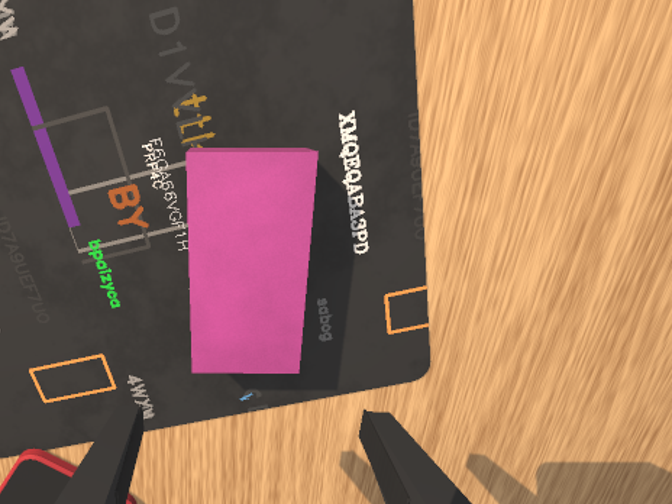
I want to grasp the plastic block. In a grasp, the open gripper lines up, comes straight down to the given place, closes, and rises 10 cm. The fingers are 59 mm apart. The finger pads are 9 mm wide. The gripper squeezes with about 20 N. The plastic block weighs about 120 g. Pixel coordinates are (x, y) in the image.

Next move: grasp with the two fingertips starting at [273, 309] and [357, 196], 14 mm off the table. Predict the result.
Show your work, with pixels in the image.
Way in: a finger hits the plastic block at [285, 328].
Answer: A finger hits the plastic block on the way in.
